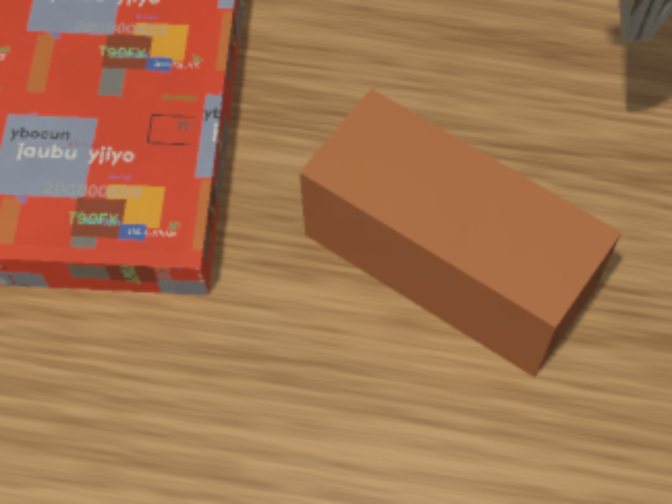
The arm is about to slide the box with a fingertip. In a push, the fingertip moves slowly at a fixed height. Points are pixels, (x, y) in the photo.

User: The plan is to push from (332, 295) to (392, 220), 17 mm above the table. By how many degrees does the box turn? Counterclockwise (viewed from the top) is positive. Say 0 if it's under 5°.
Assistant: -25
